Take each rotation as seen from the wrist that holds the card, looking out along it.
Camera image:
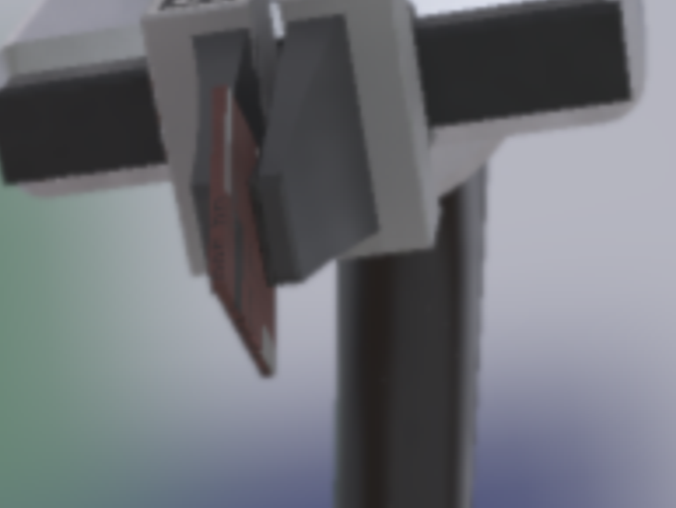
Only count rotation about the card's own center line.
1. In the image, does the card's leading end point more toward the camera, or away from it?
Toward

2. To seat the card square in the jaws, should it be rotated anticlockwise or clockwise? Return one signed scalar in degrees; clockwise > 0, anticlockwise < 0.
-3.9
